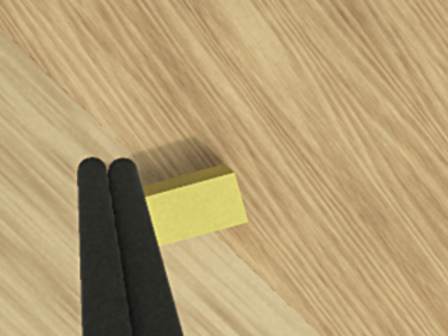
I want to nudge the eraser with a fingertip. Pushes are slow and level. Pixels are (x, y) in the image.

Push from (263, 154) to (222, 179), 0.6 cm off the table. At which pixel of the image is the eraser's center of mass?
(175, 208)

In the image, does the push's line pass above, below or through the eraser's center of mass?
Through it

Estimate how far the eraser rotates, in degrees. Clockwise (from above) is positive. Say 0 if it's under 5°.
0
